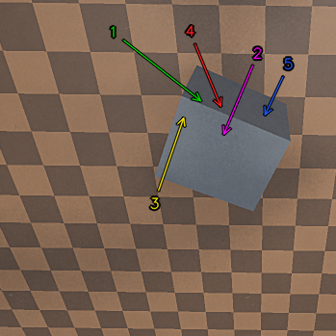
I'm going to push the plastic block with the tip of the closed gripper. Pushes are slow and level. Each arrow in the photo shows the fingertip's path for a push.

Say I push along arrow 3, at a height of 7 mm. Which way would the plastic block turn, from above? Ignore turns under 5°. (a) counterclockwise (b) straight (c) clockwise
c
